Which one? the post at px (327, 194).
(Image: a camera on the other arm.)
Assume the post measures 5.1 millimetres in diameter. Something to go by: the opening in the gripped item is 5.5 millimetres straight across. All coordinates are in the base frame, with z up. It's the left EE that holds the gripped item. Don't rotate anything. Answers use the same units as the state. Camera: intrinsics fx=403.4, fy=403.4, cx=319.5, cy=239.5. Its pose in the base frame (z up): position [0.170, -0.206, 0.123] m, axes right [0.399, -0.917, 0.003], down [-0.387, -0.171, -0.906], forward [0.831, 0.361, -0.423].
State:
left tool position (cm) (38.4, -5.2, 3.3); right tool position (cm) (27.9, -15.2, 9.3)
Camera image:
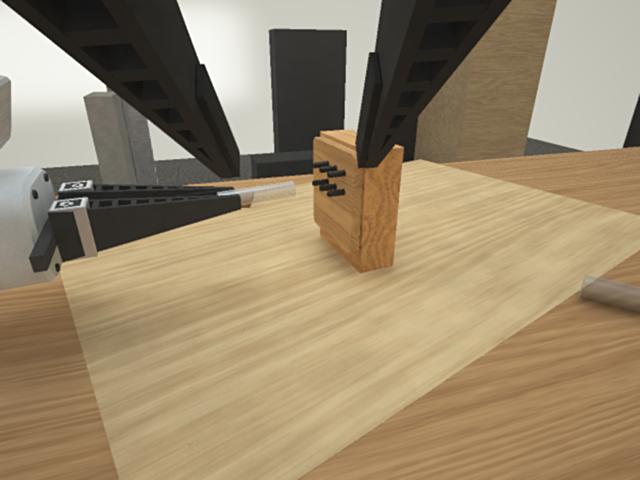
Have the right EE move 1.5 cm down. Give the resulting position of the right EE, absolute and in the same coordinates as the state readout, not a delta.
(27.9, -15.2, 7.8)
